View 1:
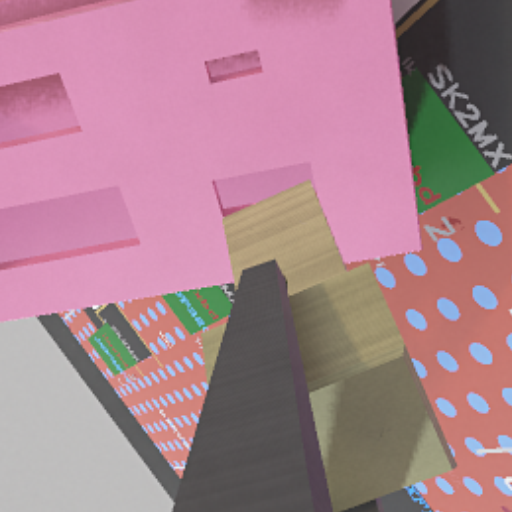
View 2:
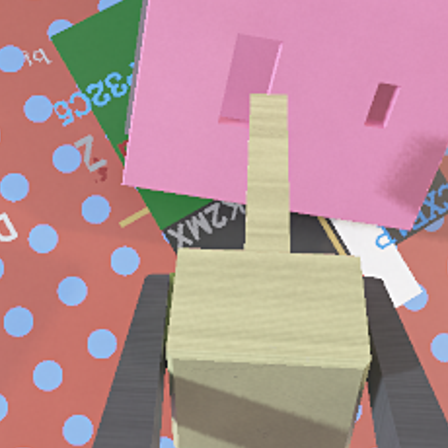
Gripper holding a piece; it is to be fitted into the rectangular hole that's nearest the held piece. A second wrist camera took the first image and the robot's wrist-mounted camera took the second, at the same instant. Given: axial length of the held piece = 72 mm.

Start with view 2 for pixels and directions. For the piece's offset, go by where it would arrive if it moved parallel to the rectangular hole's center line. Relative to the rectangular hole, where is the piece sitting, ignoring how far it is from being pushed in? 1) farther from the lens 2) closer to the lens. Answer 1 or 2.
1
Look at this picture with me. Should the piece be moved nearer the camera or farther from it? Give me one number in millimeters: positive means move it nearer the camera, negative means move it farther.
+3.4 mm
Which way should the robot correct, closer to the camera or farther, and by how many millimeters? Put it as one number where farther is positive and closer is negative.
-3.4 mm
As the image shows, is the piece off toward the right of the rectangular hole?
Yes
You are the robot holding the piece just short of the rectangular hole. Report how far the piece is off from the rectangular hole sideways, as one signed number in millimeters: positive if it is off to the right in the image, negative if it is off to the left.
+3.3 mm
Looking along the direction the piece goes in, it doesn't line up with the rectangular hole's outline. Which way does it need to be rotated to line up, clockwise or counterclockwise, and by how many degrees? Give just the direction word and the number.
clockwise 10
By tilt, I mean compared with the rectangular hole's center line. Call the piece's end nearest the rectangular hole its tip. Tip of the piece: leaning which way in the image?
Right
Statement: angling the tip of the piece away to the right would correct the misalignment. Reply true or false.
false
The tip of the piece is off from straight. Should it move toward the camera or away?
away
